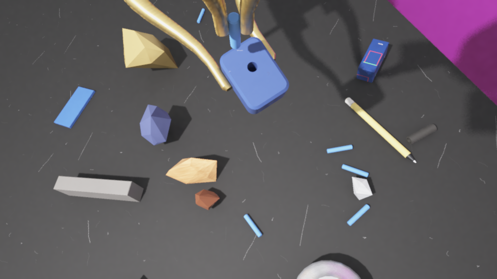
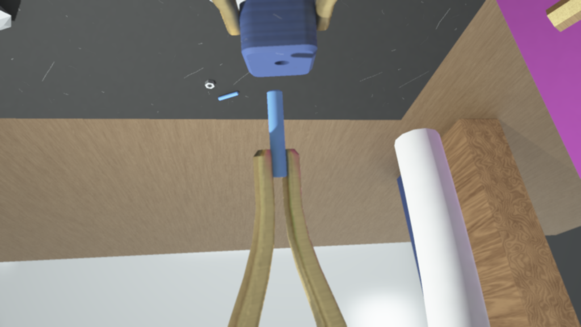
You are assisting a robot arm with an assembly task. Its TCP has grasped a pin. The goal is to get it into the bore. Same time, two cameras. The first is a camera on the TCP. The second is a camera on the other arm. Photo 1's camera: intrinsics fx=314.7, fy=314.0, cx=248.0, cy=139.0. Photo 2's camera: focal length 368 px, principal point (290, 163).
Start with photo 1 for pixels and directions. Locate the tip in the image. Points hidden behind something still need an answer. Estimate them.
(235, 44)

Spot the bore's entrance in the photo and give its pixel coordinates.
(252, 66)

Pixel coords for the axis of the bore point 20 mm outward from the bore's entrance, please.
(253, 52)

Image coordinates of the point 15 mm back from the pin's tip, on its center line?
(234, 30)

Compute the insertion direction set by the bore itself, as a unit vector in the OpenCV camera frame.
[-0.01, 0.07, 1.00]

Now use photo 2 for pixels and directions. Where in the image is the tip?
(274, 90)

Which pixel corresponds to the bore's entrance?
(281, 63)

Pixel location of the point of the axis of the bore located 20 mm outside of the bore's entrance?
(285, 121)

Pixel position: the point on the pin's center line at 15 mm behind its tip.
(277, 138)

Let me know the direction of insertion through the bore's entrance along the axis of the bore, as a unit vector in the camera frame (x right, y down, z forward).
[-0.06, -1.00, 0.01]

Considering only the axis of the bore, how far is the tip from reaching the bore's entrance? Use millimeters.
11 mm

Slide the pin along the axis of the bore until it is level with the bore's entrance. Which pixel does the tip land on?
(272, 54)

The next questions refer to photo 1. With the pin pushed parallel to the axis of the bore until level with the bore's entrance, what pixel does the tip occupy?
(236, 53)

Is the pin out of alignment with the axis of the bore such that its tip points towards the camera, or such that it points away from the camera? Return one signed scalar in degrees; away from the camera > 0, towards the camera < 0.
0

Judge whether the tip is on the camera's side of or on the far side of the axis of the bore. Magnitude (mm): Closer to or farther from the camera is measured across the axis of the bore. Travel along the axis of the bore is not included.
7 mm to the far side

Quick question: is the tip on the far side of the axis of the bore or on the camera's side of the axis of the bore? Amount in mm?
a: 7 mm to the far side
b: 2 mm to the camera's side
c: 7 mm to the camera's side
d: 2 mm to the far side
a

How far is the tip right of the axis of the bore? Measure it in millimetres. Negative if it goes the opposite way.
-8

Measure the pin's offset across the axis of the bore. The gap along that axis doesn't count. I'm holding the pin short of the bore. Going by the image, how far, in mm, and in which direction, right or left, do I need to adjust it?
8 mm, right
